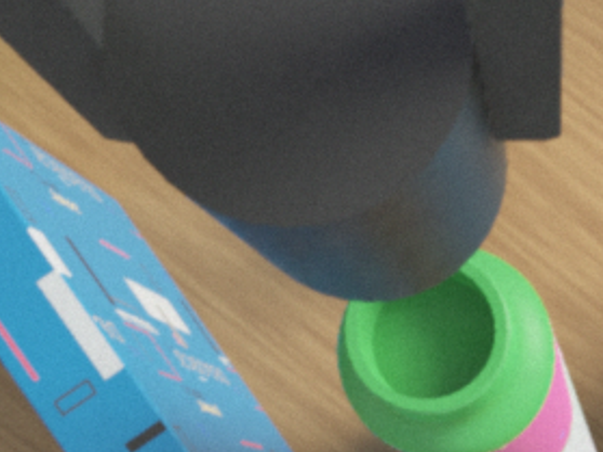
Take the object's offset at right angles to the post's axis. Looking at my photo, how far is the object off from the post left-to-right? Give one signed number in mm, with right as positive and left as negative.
+0.8 mm
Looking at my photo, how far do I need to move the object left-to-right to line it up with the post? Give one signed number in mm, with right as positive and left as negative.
-0.8 mm
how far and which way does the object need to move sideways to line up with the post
0.8 mm left
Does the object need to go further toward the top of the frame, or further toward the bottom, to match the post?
Further toward the bottom
